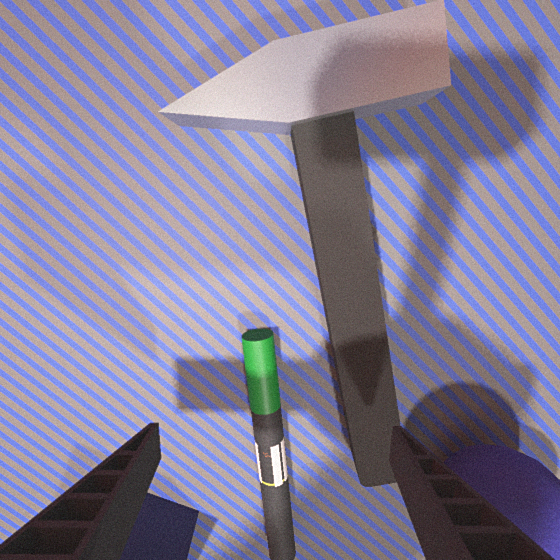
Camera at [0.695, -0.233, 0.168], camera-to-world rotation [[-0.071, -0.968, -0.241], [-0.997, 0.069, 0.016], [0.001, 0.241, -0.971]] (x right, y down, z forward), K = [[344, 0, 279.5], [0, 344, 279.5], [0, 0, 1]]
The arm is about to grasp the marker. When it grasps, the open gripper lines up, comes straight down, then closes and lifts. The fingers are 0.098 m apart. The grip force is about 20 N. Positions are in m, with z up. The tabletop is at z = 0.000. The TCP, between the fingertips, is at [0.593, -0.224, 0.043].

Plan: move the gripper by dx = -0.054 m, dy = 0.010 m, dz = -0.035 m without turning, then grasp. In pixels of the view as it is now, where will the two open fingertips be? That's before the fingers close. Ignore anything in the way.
[177, 480] and [352, 483]

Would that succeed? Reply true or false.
true

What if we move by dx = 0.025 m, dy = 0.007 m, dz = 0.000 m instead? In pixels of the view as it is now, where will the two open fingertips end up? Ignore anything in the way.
[132, 389] and [373, 392]

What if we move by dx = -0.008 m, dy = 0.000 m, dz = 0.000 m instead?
[162, 456] and [390, 459]

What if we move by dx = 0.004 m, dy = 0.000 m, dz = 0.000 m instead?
[158, 432] and [390, 435]
